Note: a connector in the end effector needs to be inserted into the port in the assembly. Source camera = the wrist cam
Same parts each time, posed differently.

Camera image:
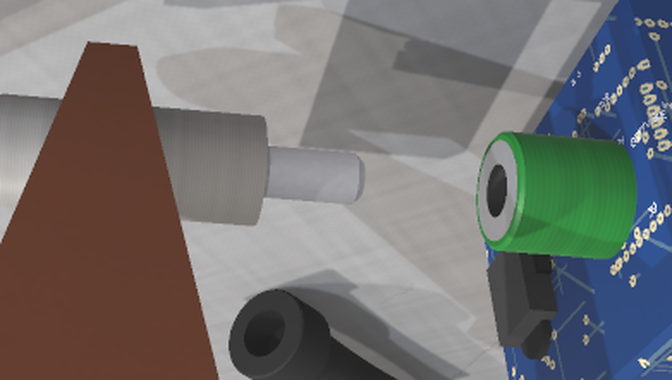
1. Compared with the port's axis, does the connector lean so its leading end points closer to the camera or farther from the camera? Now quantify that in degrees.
0°
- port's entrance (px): (497, 190)
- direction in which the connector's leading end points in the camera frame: [1.00, 0.08, 0.06]

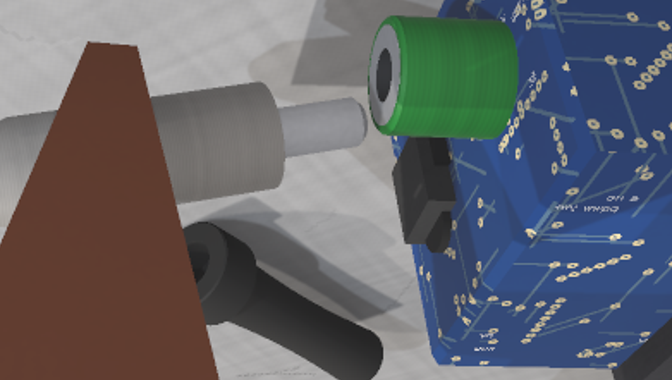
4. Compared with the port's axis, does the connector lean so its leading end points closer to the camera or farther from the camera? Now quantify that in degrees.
farther, 8°
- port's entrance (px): (384, 75)
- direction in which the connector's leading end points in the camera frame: [0.97, -0.15, 0.20]

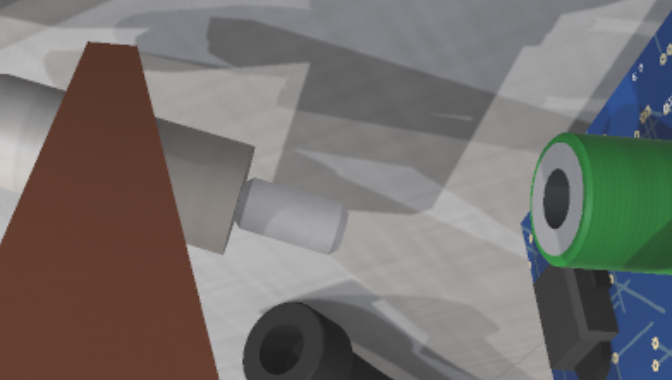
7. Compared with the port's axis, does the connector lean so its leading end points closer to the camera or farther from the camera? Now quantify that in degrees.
closer, 10°
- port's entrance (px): (556, 198)
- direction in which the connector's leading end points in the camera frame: [0.95, 0.28, -0.11]

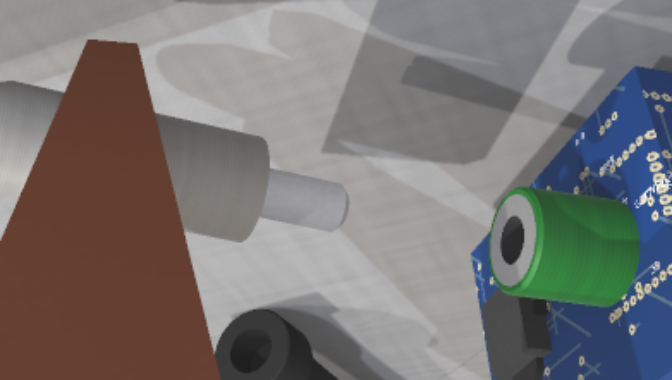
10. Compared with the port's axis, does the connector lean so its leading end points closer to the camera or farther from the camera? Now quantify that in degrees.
farther, 6°
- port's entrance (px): (512, 240)
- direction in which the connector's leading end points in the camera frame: [0.95, 0.21, 0.23]

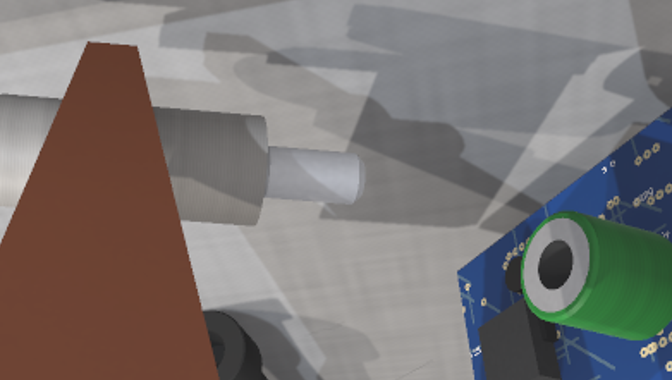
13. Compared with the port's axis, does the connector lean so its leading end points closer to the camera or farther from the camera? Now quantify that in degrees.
closer, 13°
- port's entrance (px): (555, 264)
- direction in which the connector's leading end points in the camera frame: [1.00, 0.08, 0.06]

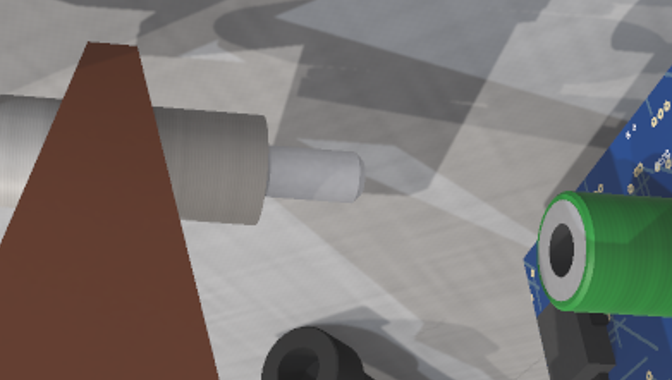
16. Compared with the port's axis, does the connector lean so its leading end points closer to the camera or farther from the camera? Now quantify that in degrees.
closer, 1°
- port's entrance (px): (561, 250)
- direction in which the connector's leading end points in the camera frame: [0.99, 0.08, 0.07]

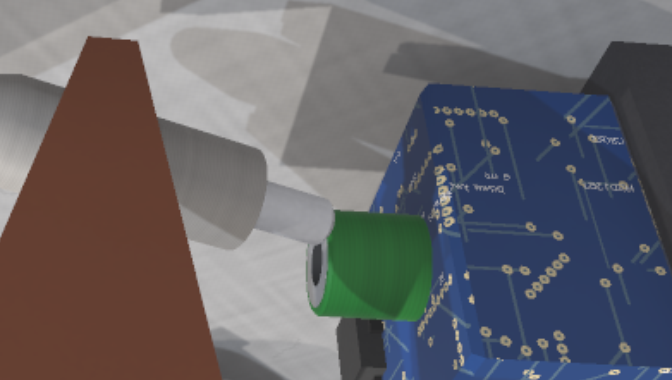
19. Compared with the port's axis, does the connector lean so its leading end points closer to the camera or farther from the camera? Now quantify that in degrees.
farther, 17°
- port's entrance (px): (316, 262)
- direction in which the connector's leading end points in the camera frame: [0.90, 0.27, 0.33]

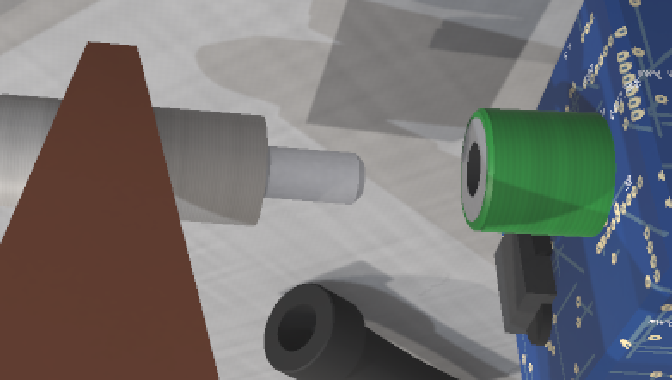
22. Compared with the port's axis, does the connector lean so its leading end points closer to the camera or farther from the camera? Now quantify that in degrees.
farther, 7°
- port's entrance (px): (473, 169)
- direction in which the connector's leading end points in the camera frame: [1.00, 0.08, 0.06]
